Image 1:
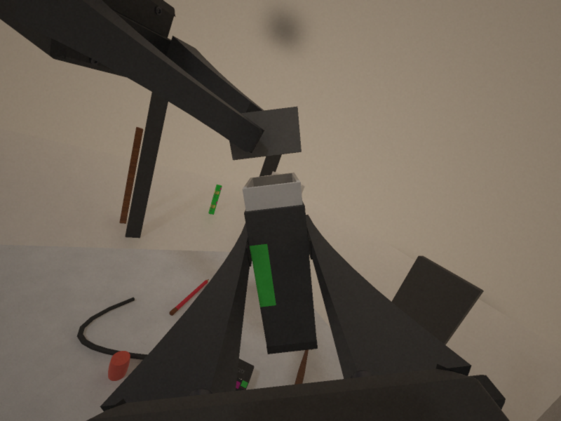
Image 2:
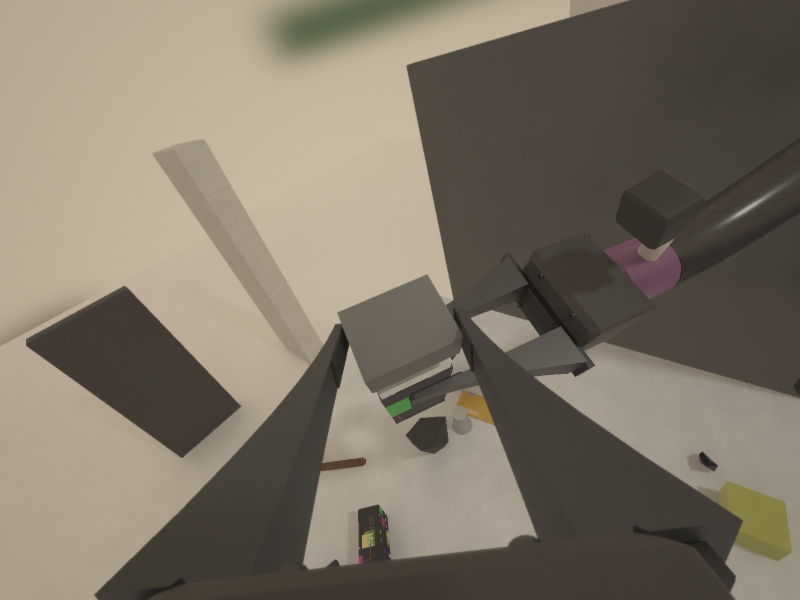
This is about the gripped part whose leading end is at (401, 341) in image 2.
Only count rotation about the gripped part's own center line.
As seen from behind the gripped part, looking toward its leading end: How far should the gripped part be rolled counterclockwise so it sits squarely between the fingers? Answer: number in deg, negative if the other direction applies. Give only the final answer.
-18.0
